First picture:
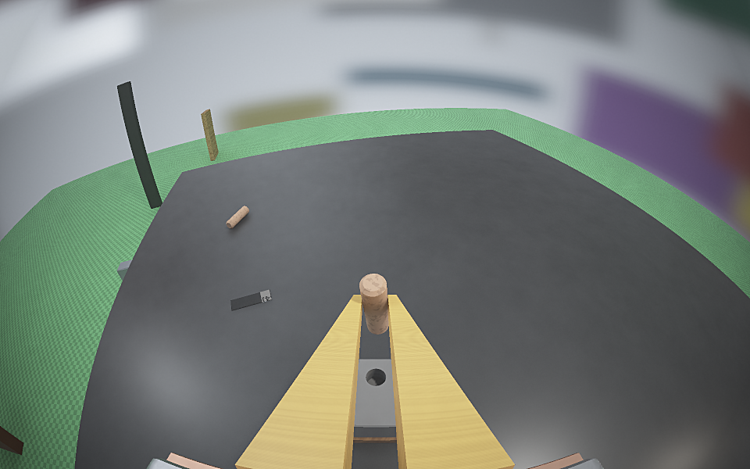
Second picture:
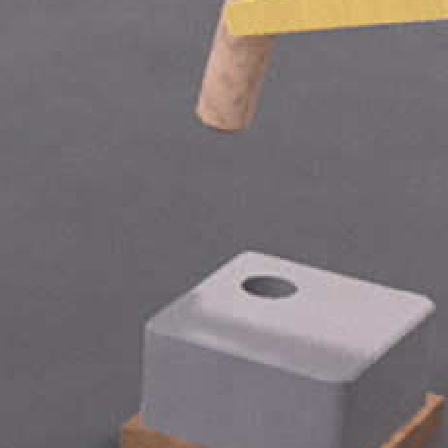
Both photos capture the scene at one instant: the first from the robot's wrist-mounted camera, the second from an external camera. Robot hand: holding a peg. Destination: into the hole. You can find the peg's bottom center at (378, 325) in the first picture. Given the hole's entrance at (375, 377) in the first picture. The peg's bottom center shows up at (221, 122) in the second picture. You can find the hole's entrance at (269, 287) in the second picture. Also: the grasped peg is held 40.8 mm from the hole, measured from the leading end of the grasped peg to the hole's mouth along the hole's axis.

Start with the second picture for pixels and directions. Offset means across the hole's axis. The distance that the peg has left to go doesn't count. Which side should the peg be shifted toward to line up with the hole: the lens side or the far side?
the lens side
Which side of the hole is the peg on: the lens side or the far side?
the far side
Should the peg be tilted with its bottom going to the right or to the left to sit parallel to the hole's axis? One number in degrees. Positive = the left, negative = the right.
-10
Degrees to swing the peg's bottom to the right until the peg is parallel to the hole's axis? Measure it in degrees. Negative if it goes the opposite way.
10
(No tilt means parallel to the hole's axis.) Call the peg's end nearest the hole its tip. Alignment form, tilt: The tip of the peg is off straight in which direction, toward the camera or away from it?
The tip is off straight by 8° away from the camera.
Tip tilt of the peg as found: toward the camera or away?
As found, the tip is tilted 8° away from the camera.
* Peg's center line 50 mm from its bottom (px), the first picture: (373, 285)
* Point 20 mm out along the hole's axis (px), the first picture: (375, 363)
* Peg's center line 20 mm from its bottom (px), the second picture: (239, 55)
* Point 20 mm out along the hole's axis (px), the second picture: (274, 214)
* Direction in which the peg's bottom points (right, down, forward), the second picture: [-0.18, 0.89, 0.42]
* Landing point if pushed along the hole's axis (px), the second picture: (212, 268)
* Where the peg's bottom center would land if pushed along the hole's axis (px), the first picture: (378, 357)
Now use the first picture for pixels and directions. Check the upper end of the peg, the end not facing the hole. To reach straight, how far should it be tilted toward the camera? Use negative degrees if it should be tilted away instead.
-13°
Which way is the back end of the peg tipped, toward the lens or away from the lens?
Toward the lens
